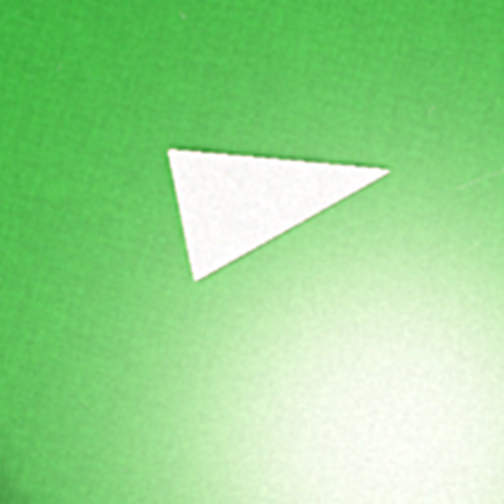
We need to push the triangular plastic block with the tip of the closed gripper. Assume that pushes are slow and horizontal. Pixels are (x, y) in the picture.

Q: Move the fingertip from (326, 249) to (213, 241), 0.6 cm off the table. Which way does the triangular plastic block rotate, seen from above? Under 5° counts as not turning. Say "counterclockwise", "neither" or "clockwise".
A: clockwise
